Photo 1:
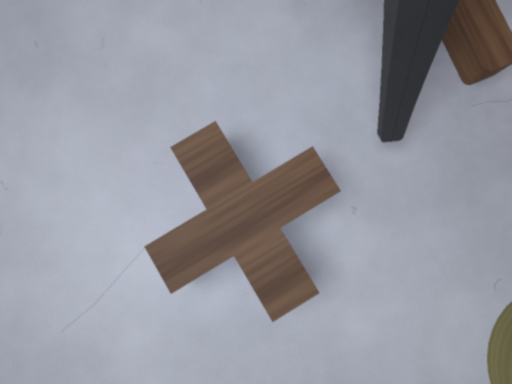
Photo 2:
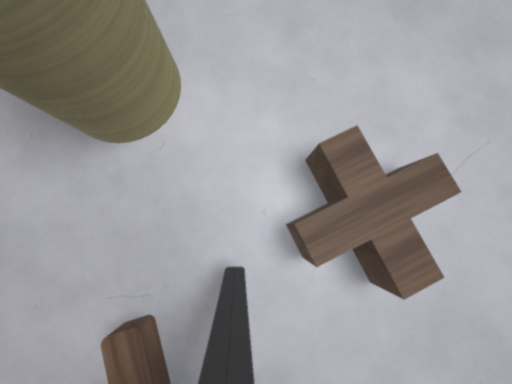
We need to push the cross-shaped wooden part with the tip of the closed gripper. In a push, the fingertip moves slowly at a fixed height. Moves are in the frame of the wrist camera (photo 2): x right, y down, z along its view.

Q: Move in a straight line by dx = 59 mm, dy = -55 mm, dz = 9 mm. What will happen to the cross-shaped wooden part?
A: It slides, and turns clockwise by about 30° (seen from above).

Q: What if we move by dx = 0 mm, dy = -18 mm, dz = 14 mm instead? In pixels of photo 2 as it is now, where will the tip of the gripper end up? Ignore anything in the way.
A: [237, 232]

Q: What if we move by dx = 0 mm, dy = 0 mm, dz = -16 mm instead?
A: [232, 280]

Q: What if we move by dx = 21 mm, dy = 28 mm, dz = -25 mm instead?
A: [276, 350]
